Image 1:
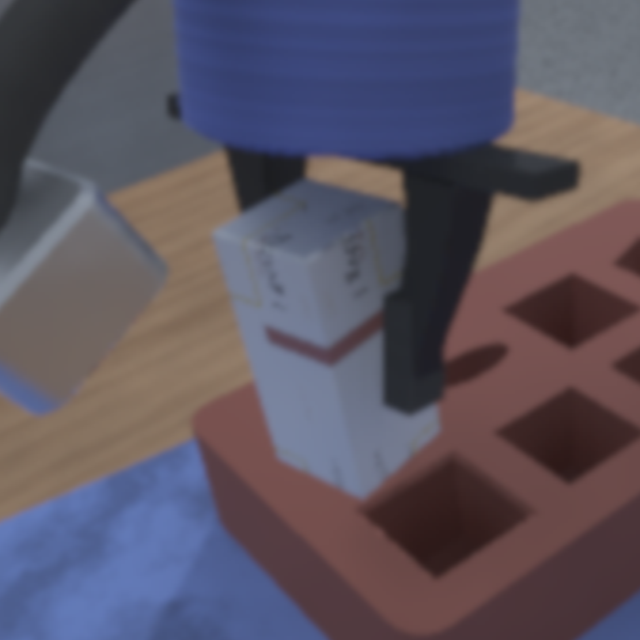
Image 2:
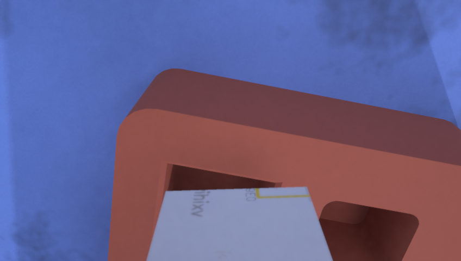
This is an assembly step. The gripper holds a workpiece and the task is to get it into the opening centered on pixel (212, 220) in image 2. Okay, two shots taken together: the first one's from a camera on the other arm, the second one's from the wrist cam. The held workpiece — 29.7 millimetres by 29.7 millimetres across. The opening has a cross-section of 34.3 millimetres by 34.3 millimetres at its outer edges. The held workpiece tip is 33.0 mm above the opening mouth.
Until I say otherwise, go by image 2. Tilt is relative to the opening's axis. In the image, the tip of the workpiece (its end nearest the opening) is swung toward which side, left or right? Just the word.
left
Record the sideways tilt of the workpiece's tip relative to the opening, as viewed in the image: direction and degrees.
Left, 2.3°
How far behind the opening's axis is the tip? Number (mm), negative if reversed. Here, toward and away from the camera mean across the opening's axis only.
-19.6
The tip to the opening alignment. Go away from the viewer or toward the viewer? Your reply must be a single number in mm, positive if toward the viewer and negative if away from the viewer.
-19.6
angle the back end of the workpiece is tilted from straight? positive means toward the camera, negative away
+1.7°
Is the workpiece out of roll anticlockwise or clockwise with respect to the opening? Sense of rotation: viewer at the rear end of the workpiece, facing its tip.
anticlockwise
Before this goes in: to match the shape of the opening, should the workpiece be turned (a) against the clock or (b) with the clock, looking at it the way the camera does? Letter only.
b
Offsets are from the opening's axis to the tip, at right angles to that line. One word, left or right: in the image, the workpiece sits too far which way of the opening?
right
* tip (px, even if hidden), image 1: (360, 446)
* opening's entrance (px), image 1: (445, 511)
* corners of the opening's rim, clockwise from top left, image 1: (360, 510), (453, 454), (531, 512), (435, 576)
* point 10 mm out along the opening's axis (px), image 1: (442, 484)
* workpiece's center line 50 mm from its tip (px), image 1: (321, 278)
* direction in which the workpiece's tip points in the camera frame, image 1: [0.11, 0.81, 0.57]
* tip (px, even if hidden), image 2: (237, 243)
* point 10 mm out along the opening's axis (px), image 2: (209, 240)
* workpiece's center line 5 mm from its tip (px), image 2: (238, 259)
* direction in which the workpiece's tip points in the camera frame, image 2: [0.00, -0.39, 0.92]
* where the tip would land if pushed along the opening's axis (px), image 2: (240, 170)
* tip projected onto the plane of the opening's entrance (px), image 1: (375, 537)
